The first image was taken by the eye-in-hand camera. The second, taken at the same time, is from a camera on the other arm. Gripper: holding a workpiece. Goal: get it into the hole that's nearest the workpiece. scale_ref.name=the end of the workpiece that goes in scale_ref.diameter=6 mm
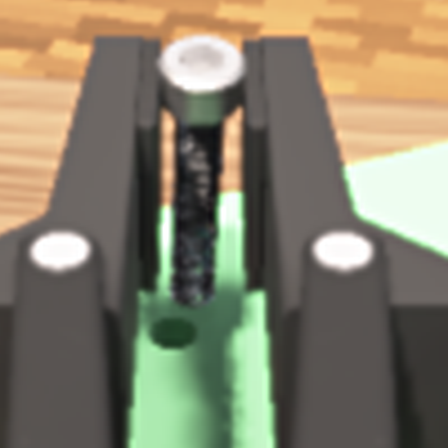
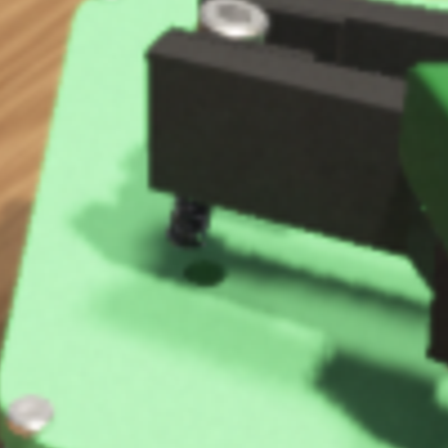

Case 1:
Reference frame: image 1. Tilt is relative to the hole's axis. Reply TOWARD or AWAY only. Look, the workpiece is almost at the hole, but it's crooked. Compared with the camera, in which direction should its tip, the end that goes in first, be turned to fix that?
TOWARD
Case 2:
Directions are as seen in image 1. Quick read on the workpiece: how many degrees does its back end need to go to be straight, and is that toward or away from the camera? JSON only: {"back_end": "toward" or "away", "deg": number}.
{"back_end": "away", "deg": 8}
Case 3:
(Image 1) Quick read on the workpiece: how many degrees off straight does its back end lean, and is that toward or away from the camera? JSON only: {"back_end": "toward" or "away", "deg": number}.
{"back_end": "toward", "deg": 8}
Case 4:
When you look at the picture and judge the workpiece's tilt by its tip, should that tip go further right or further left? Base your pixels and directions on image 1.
The tip should go further right.
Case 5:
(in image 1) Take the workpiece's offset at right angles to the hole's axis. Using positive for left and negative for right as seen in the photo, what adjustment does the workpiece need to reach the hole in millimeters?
+2.4 mm
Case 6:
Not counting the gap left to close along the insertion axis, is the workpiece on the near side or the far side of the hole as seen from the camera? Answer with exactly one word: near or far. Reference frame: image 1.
far
